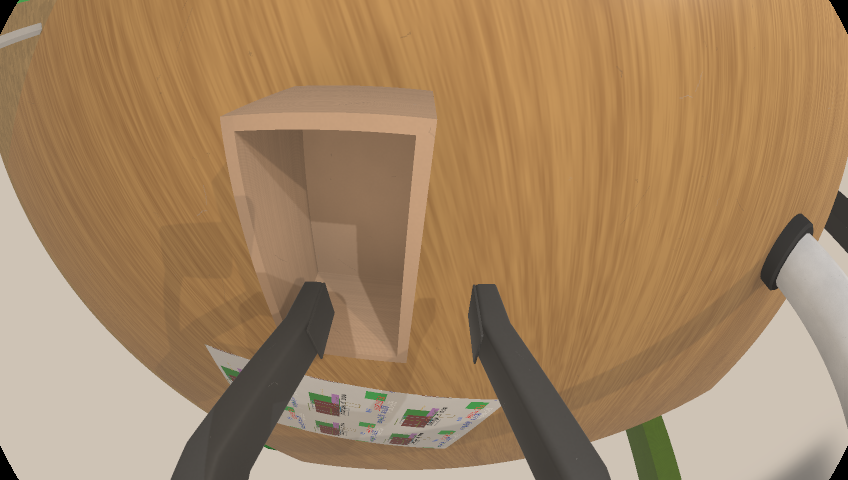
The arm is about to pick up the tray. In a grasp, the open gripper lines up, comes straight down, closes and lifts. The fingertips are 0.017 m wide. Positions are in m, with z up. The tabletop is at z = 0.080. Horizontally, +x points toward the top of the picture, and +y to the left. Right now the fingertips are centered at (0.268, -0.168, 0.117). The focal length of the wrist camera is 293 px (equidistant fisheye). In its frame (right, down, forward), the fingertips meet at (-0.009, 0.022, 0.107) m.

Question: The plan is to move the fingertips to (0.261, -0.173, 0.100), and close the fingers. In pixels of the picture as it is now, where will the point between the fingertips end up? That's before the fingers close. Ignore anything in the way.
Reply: (413, 282)

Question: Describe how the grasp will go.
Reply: It's held firmly, and lifts cleanly.

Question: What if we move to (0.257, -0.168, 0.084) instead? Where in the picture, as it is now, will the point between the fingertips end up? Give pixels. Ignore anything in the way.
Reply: (403, 265)
